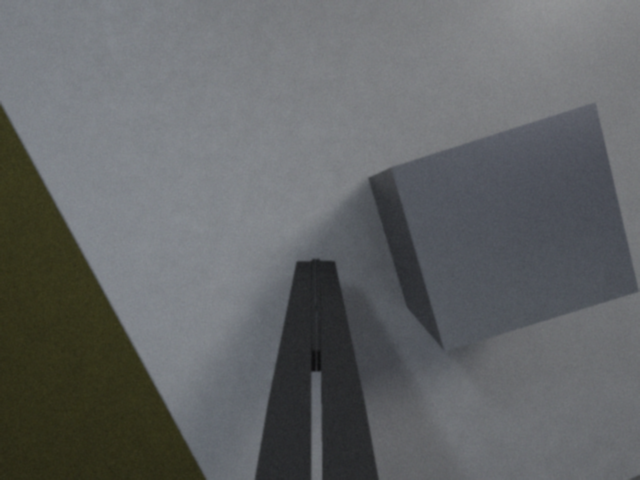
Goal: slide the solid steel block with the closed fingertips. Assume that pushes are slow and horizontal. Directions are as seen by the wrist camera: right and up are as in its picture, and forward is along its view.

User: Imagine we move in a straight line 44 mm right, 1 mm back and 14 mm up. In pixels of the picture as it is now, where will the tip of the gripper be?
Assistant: (418, 238)

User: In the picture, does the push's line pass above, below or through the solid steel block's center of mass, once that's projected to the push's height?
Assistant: Through it

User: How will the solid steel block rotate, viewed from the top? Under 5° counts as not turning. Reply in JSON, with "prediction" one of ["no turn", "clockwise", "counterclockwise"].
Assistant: {"prediction": "no turn"}
